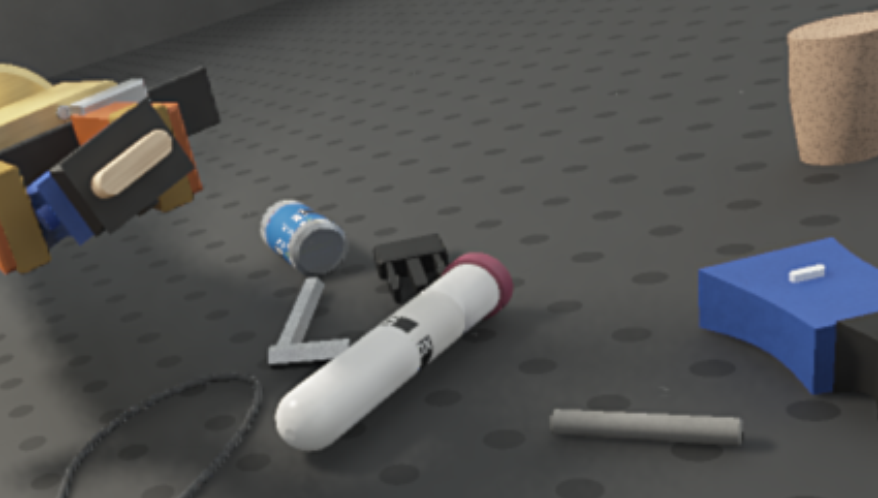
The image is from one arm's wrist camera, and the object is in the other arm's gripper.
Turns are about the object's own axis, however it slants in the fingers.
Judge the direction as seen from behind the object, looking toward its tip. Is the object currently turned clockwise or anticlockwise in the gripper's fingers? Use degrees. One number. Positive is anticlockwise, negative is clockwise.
-15
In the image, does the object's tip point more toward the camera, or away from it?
Toward
